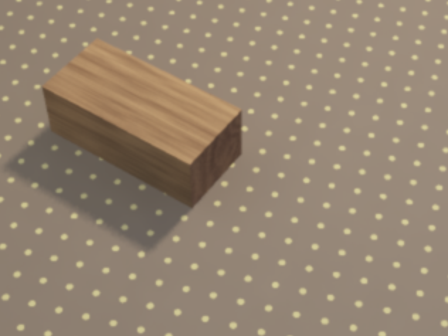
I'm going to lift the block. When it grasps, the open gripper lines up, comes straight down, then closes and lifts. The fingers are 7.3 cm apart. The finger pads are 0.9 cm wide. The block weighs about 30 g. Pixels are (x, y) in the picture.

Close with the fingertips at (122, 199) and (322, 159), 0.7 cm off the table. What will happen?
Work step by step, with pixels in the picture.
Way in: clear.
The fingers overlap it by 1.7 cm from their tips.
They meet a corner or a slope.
That's too steep for friction to hold.
Answer: It slips out as the fingers close.
